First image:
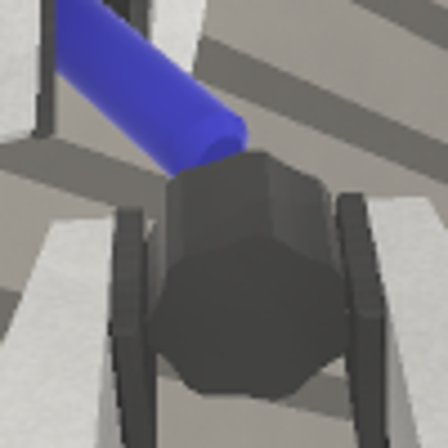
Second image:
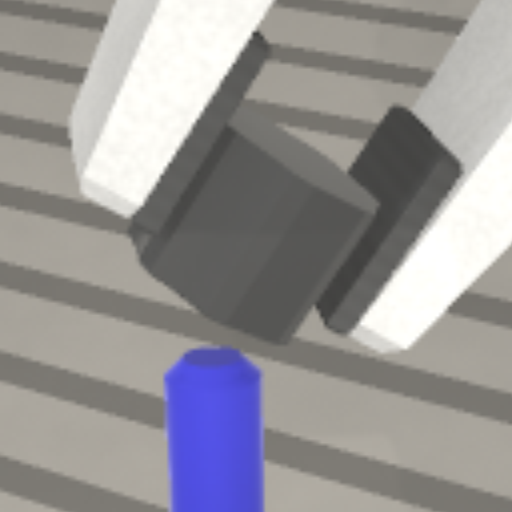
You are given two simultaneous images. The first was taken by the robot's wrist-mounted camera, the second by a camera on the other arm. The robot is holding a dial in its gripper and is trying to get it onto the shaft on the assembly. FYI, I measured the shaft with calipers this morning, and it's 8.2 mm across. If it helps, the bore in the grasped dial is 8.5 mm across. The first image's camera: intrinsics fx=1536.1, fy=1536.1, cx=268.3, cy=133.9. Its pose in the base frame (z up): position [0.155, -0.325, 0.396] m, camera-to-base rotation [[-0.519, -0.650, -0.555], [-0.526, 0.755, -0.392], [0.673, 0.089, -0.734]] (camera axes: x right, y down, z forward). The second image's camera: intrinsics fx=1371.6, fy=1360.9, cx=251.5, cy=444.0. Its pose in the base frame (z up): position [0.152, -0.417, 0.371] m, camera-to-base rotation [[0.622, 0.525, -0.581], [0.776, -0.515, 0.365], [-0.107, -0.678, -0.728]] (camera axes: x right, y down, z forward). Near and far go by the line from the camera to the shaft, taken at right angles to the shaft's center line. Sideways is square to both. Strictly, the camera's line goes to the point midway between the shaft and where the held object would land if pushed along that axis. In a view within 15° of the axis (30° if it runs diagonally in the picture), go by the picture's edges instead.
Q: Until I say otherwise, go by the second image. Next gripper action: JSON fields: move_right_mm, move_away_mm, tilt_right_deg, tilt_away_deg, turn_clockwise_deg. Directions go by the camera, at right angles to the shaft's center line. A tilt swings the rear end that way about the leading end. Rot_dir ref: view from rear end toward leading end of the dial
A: {"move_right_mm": -0.1, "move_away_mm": -4.5, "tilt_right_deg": -34, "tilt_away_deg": 2, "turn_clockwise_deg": 0}
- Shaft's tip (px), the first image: [221, 161]
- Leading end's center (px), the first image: [243, 229]
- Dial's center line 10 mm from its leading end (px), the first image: [248, 297]
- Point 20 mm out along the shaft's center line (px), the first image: [362, 284]
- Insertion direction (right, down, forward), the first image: [-0.59, -0.49, 0.64]
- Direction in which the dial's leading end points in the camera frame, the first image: [-0.05, -0.50, 0.86]
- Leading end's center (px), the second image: [210, 287]
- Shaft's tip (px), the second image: [212, 356]
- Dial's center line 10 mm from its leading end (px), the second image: [274, 189]
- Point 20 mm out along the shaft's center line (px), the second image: [203, 114]
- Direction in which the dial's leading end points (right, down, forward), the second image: [-0.53, 0.77, 0.34]
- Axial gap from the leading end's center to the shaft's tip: 5 mm
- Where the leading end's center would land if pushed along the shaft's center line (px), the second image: [212, 338]
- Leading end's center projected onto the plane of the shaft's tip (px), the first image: [214, 203]

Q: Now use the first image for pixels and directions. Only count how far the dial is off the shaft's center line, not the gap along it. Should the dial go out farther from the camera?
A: No
